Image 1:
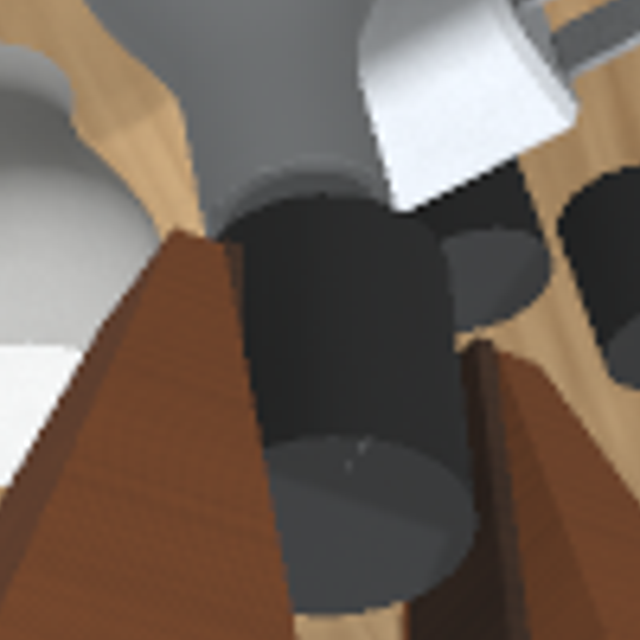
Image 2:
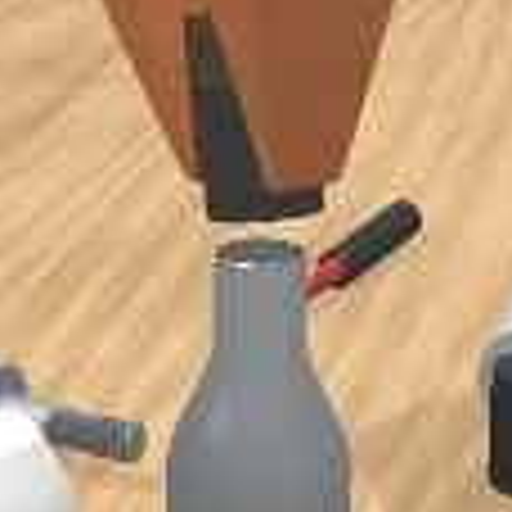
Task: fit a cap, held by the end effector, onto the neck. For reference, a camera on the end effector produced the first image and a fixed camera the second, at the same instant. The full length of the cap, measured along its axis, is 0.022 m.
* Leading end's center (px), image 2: (265, 214)
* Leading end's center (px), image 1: (323, 282)
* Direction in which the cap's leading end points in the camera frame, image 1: [-0.05, -0.60, 0.80]
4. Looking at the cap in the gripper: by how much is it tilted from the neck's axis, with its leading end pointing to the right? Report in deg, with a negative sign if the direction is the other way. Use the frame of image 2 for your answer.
6
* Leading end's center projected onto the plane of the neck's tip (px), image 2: (265, 251)
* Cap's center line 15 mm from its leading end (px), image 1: (328, 442)
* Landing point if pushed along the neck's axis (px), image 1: (308, 220)
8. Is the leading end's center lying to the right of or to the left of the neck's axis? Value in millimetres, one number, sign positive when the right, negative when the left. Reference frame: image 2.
1
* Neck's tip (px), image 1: (301, 224)
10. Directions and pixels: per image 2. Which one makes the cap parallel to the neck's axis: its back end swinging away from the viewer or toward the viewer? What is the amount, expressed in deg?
Toward, 9°
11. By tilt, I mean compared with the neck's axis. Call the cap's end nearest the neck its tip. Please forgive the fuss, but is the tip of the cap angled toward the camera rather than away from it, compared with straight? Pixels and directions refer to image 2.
Yes
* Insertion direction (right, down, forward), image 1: [-0.21, -0.66, 0.72]
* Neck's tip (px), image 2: (260, 251)
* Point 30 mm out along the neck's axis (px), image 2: (263, 70)
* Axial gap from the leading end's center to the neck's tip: 6 mm
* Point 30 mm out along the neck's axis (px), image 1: (381, 568)
